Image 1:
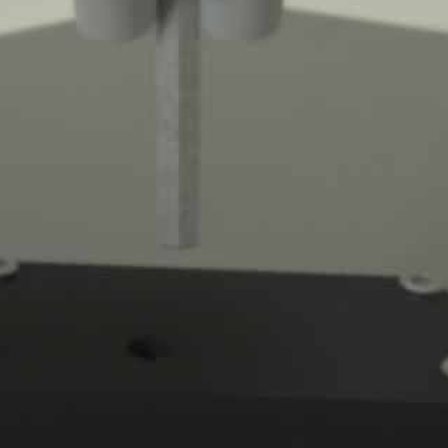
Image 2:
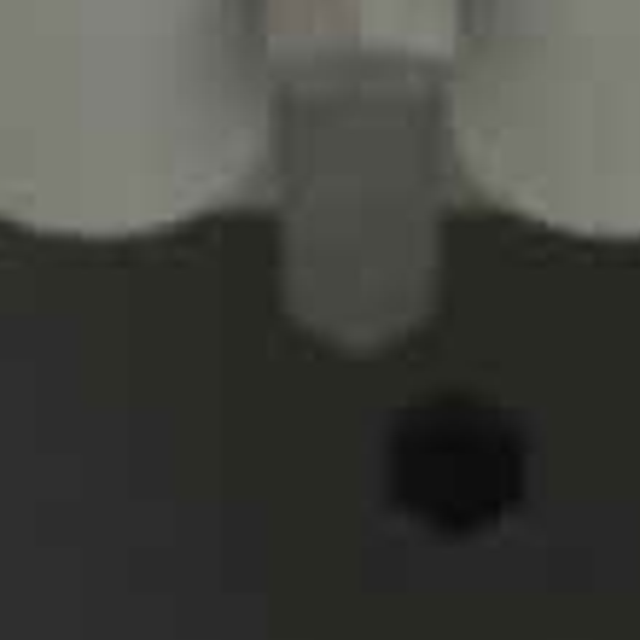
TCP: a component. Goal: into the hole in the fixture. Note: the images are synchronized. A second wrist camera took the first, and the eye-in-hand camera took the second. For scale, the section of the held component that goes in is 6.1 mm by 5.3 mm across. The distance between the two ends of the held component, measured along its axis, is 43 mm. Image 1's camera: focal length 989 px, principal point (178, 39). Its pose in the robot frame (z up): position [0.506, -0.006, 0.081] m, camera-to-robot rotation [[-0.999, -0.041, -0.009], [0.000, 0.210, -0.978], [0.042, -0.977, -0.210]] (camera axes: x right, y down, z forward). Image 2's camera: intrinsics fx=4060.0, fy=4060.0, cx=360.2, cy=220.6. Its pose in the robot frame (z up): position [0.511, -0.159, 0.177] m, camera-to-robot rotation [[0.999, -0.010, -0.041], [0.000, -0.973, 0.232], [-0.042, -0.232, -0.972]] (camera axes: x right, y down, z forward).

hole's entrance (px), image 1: (149, 347)
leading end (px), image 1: (178, 241)
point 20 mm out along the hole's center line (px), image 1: (154, 210)
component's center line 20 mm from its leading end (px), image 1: (178, 91)
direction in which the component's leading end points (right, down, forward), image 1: [0.00, 0.98, 0.21]
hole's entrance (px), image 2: (456, 461)
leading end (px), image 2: (360, 279)
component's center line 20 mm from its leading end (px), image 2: (360, 148)
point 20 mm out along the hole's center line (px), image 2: (446, 366)
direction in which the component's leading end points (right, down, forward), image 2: [0.00, 0.23, 0.97]
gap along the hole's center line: 17.5 mm
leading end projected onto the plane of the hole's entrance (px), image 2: (378, 370)
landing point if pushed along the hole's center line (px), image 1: (172, 363)
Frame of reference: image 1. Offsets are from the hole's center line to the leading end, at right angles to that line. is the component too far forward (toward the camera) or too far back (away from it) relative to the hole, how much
too far forward, 3.9 mm
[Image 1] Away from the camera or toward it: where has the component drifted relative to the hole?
Toward it
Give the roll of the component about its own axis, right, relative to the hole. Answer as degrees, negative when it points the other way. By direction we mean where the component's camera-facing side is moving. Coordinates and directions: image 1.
0.0
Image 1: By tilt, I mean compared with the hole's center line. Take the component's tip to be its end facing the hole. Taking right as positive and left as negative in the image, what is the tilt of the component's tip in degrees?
2.4°
